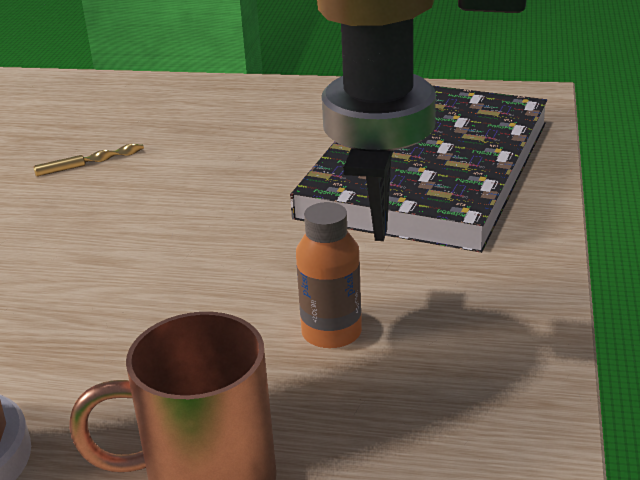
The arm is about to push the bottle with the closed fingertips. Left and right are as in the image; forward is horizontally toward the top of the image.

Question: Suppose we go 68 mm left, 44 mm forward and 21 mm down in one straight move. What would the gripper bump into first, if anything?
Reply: The bottle
